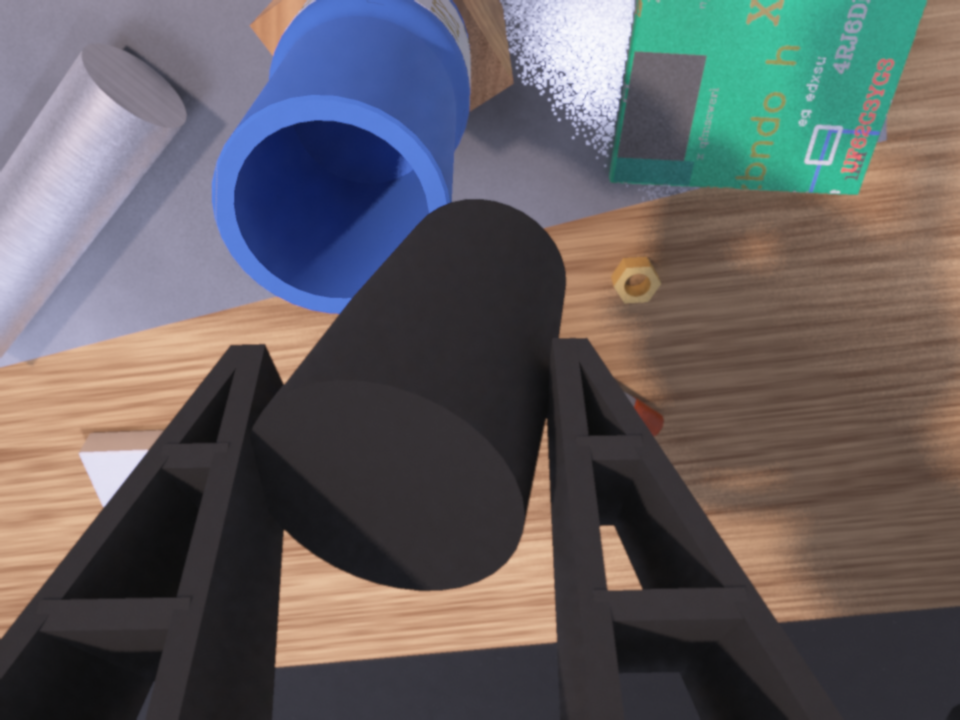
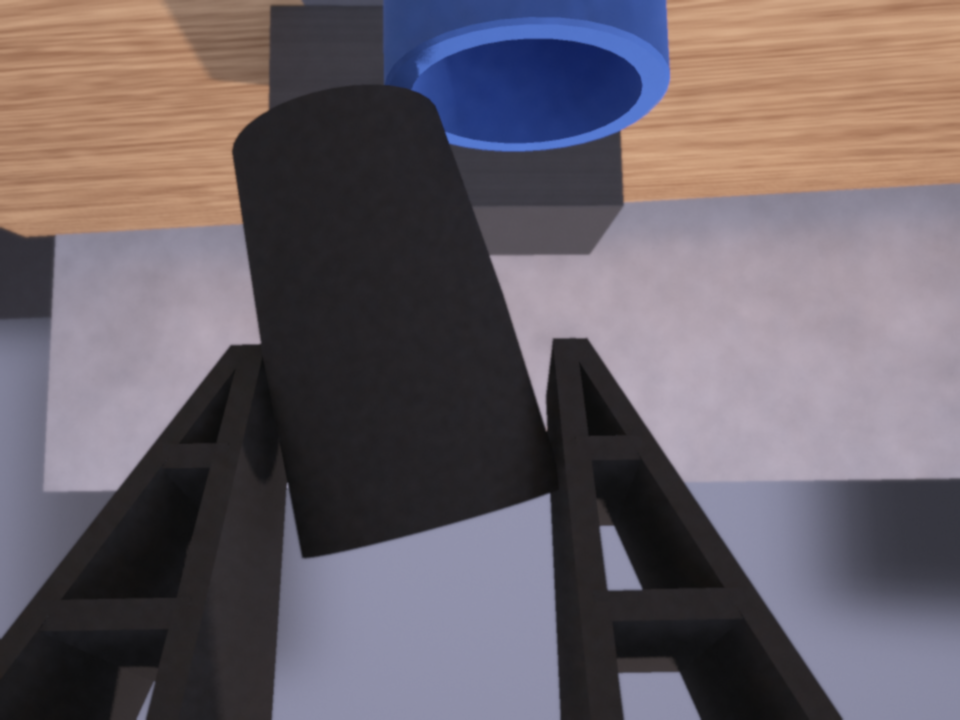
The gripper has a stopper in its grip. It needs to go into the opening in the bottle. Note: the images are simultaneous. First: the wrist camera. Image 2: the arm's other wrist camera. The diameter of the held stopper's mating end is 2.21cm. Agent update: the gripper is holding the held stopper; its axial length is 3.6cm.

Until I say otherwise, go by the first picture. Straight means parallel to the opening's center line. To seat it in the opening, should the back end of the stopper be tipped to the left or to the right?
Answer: right

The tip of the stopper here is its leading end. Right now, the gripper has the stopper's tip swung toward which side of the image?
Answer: Right

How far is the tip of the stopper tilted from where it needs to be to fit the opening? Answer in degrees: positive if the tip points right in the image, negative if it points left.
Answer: +14°

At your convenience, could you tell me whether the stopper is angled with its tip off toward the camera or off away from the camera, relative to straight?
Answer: Toward

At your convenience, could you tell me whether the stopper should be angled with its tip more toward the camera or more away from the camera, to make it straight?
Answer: Away

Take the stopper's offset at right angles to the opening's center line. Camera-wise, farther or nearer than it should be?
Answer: Farther

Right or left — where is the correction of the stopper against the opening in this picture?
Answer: Left
